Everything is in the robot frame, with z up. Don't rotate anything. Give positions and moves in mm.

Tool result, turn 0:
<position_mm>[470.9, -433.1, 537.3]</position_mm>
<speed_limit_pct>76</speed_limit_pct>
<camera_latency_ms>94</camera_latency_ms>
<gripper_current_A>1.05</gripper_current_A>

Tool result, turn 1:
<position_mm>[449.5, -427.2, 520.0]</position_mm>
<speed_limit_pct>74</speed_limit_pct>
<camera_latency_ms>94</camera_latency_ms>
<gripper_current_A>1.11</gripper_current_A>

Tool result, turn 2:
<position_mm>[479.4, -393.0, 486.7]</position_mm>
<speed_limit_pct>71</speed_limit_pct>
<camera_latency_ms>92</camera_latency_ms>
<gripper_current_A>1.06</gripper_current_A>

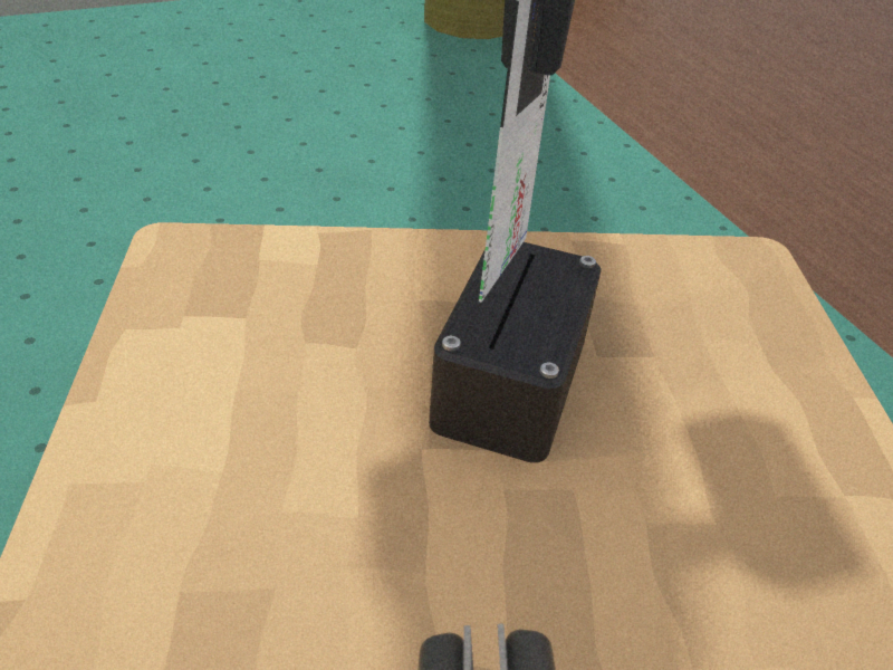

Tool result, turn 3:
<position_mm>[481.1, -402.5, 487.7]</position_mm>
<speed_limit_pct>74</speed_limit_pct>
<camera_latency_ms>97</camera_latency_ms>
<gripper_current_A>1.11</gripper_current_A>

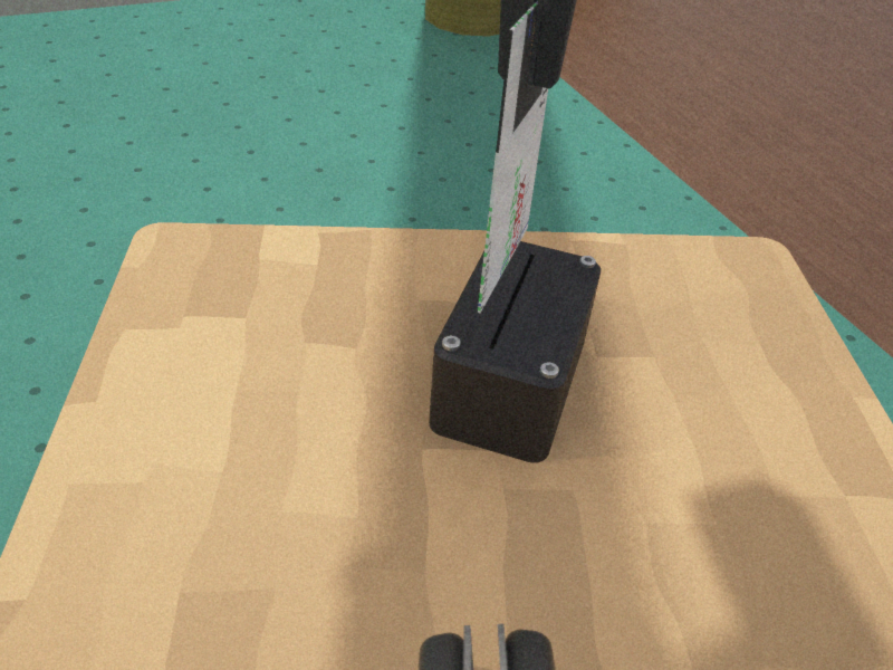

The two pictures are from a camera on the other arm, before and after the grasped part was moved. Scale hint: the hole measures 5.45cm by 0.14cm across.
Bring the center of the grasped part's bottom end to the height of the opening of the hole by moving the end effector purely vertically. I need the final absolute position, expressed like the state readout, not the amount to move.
[481.1, -402.5, 476.0]

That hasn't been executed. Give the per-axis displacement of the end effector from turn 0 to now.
[10.2, 30.6, -49.6]

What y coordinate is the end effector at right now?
-402.5
